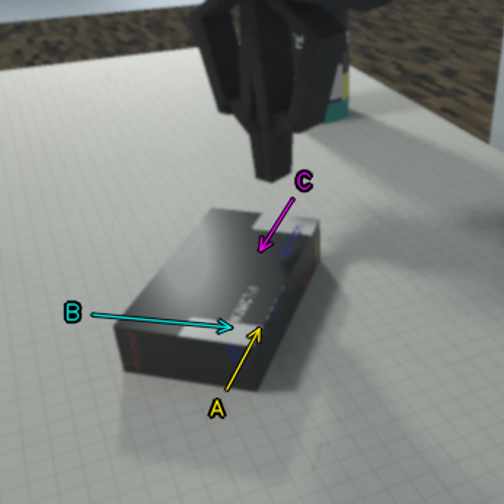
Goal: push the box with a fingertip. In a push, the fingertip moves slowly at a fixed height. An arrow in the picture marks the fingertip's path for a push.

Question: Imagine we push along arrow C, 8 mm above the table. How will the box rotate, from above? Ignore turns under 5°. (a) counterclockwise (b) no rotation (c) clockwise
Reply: b
